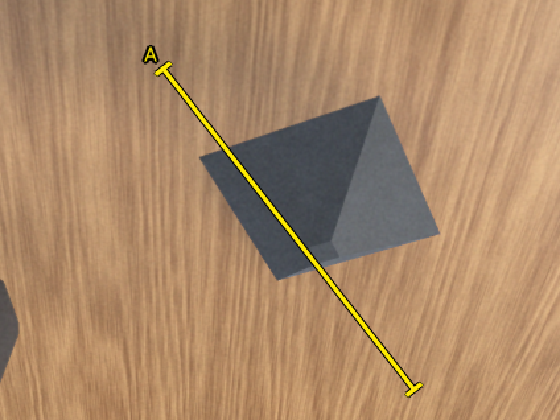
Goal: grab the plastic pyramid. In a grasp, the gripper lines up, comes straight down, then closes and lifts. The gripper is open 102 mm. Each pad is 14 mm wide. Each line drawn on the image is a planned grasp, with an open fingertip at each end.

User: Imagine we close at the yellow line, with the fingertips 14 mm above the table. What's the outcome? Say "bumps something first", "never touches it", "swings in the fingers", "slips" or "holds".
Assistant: slips
